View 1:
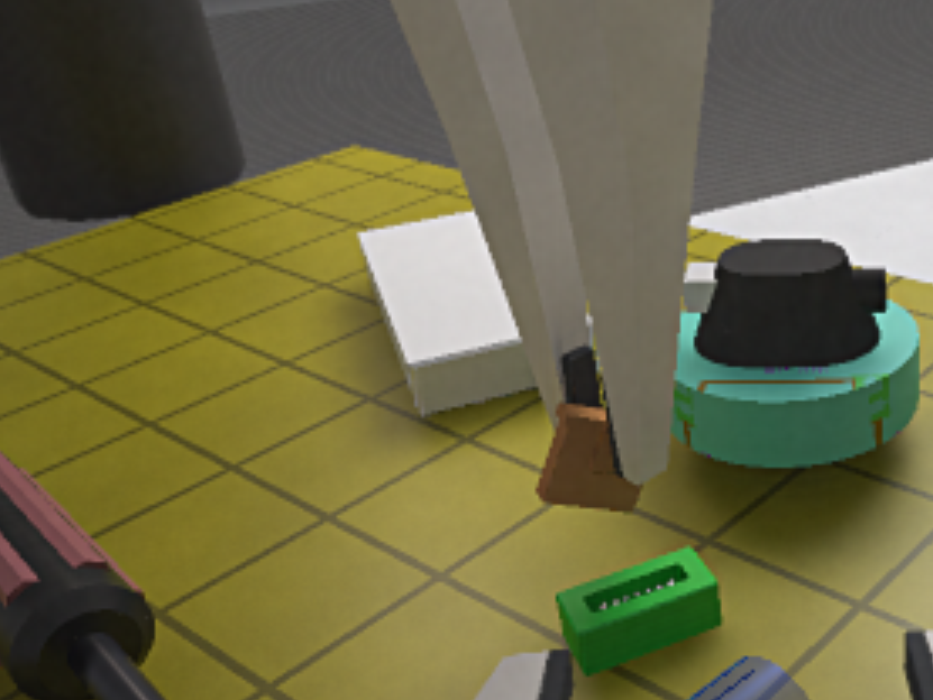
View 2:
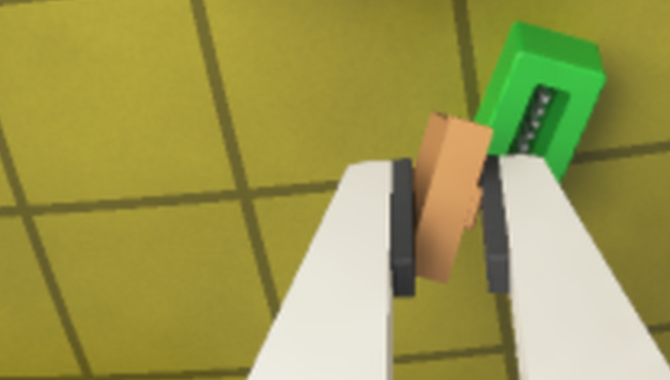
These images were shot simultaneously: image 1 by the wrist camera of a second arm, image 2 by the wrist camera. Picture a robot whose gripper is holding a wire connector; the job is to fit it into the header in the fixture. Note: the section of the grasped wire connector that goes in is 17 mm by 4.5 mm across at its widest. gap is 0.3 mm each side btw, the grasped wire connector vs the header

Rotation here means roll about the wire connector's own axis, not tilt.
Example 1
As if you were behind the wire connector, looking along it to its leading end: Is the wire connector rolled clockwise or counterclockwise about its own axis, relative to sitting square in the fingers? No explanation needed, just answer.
Clockwise

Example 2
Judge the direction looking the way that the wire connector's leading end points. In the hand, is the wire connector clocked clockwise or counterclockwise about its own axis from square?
Clockwise
